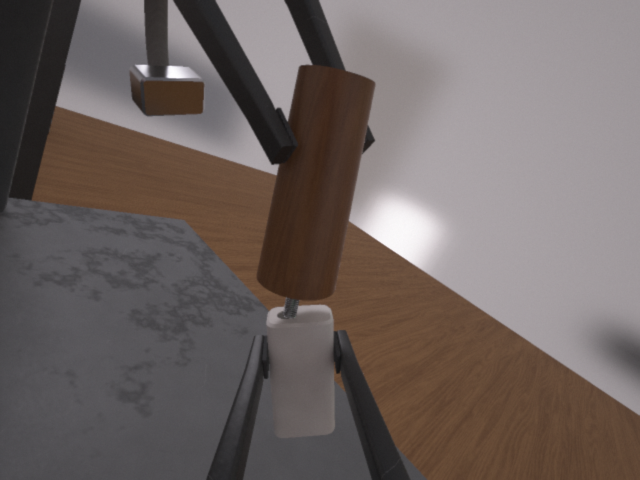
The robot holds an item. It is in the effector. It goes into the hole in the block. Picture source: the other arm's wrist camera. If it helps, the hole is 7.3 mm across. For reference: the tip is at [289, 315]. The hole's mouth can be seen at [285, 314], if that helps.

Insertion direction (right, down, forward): [0.02, 0.97, 0.26]
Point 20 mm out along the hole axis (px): [283, 271]
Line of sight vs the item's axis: 59.7 degrees
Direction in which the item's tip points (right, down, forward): [-0.20, 0.93, 0.29]
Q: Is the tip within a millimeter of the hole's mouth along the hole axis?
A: Yes
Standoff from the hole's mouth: 1 mm
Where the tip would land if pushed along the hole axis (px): [289, 316]
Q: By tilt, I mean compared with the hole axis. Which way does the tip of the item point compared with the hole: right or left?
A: Left
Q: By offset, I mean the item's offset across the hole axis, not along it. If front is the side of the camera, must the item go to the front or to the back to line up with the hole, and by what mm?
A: To the back, 2 mm.
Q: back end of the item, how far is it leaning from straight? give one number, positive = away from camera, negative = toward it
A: -4.0°
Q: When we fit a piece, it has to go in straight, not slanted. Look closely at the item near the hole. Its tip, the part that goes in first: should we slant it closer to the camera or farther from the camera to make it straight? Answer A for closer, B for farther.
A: A
